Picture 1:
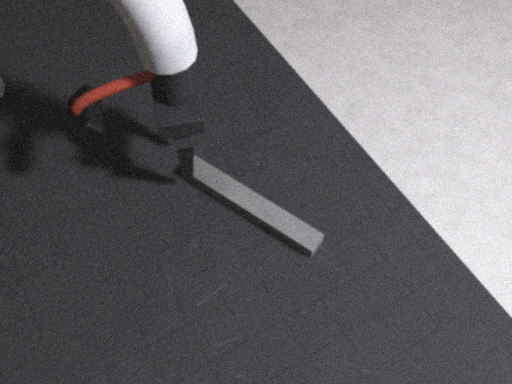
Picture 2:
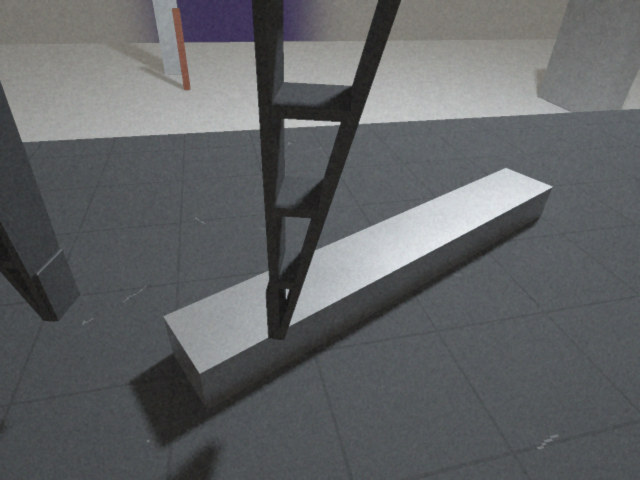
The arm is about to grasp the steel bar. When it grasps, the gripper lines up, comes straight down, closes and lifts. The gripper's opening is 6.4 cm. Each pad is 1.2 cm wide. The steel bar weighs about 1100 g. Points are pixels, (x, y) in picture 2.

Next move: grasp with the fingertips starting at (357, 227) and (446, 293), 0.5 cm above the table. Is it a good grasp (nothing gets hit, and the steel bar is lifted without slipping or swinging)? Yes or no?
Yes
